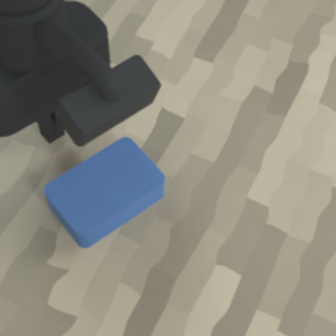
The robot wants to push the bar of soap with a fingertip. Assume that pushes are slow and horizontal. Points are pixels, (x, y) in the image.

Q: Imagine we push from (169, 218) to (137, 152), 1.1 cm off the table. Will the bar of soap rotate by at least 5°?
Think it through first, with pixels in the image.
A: In the image, it goes mostly up.
The center of mass is at (105, 191).
The push's line passes right of the center of mass.
Pushing up, right of the center of mass, turns it counterclockwise.
Answer: Yes
